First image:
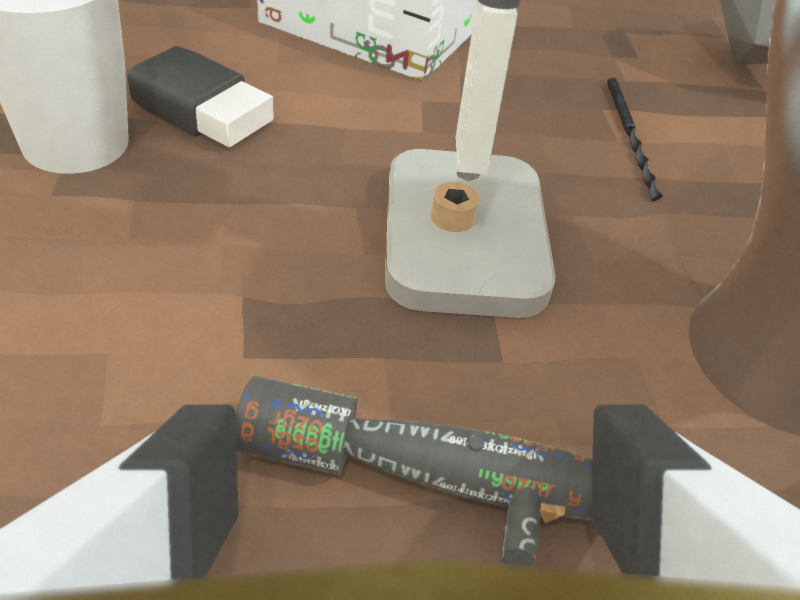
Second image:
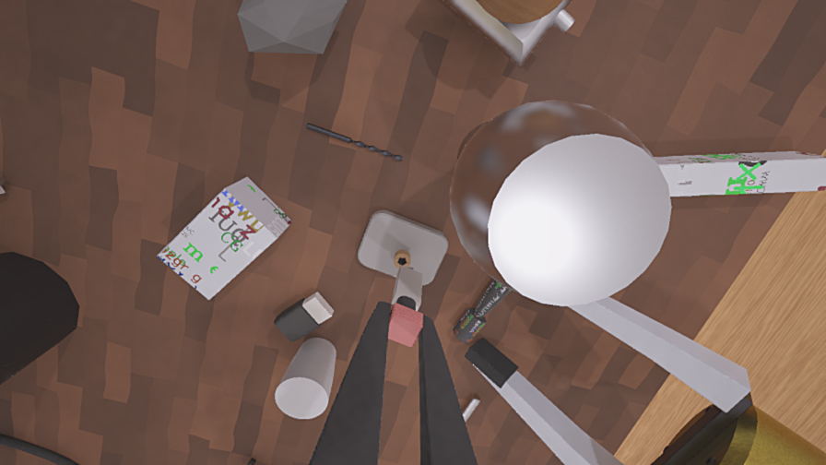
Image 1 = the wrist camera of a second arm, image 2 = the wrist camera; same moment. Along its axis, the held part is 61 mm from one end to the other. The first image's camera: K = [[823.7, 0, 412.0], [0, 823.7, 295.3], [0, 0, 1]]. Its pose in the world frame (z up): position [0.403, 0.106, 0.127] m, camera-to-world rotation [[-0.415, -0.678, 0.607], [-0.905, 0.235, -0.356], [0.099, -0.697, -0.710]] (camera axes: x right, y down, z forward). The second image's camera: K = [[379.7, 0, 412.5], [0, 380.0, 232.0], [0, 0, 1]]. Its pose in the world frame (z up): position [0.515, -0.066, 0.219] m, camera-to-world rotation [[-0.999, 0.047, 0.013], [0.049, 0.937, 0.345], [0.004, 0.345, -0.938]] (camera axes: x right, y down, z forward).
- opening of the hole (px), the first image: (456, 196)
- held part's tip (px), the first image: (467, 175)
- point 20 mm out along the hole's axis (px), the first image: (469, 119)
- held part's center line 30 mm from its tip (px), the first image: (490, 40)
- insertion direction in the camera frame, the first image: [-0.10, 0.70, 0.71]
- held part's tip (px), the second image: (410, 270)
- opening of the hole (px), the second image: (402, 261)
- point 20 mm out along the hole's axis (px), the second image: (401, 276)
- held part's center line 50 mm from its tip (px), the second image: (404, 317)
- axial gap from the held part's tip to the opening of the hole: 9.5 mm
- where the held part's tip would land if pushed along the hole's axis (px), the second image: (410, 263)
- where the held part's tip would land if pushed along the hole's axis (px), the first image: (461, 210)
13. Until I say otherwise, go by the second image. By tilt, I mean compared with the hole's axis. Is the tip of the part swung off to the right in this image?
Yes.
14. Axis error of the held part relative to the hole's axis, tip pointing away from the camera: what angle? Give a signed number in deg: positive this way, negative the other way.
1.1
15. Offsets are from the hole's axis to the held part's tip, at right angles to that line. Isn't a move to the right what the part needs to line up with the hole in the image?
No
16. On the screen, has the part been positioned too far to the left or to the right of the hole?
It has been positioned too far to the right.
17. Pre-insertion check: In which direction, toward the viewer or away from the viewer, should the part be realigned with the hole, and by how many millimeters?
Toward the viewer, 0.9 mm
